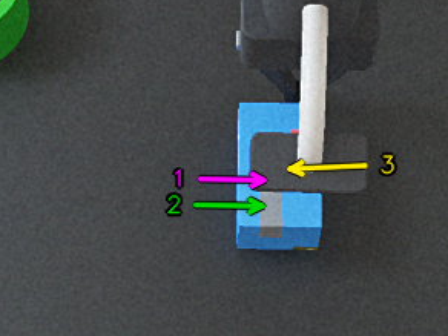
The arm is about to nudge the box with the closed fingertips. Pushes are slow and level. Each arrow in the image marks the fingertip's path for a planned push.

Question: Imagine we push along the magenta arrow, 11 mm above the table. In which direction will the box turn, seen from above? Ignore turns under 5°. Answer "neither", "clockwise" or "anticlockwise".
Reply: neither
